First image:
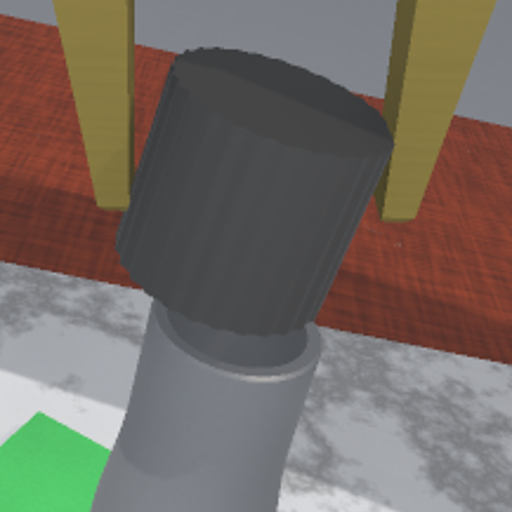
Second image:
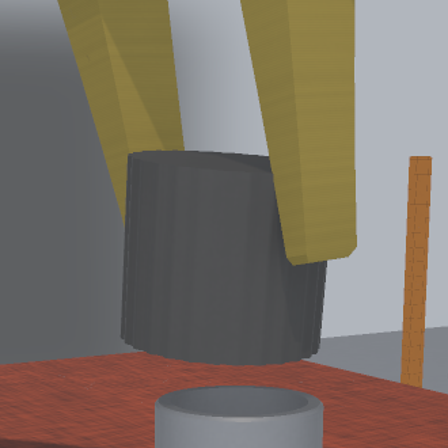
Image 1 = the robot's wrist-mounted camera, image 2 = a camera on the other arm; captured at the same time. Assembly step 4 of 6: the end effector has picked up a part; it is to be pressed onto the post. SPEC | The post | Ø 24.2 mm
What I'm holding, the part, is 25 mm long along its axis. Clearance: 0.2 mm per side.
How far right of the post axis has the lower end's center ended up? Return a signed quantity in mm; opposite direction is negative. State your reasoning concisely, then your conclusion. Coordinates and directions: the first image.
Lower end at (218, 266), post at (237, 321)
Gap along the axis ≈ 8.1 mm
Pushed straight on, it lands at (206, 316)
Its miss has a component of 31.8 px left
Scale that way ≈ 7.31 px/mm
Offset = 31.8 / 7.31 = 4.4 mm
Final answer: -4.4
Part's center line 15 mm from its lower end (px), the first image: (255, 171)
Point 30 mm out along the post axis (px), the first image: (292, 126)
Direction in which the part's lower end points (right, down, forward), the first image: [-0.29, 0.85, 0.43]
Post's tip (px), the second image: (239, 400)
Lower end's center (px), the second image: (220, 340)
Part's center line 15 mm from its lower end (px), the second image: (226, 236)
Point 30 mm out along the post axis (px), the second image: (241, 187)
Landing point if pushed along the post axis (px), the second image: (219, 395)

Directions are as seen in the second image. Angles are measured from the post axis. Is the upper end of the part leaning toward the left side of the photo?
No

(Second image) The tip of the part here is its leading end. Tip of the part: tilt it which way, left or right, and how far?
3° to the right
